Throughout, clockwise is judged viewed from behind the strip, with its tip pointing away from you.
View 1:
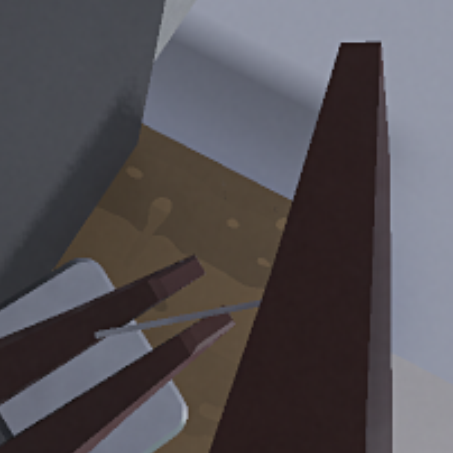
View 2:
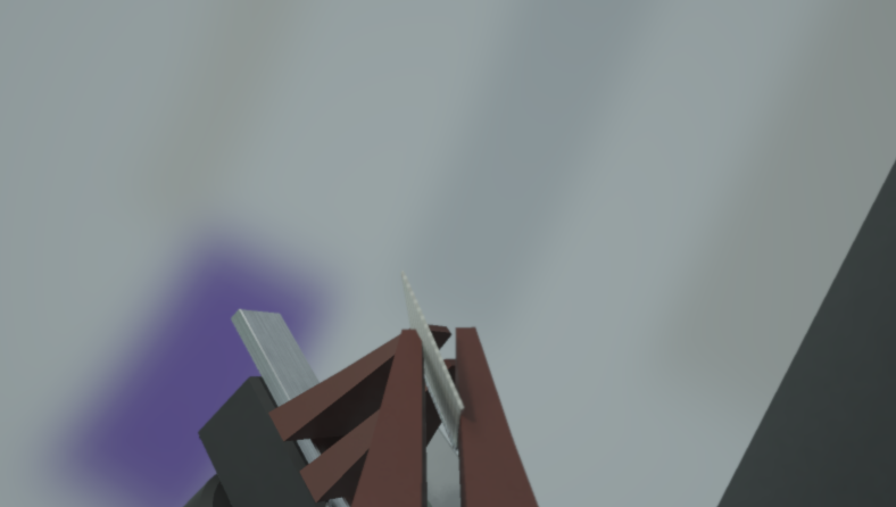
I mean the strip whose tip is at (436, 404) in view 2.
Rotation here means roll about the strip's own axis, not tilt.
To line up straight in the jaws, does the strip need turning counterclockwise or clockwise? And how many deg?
Clockwise, 21.6°

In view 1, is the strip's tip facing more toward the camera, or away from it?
Toward
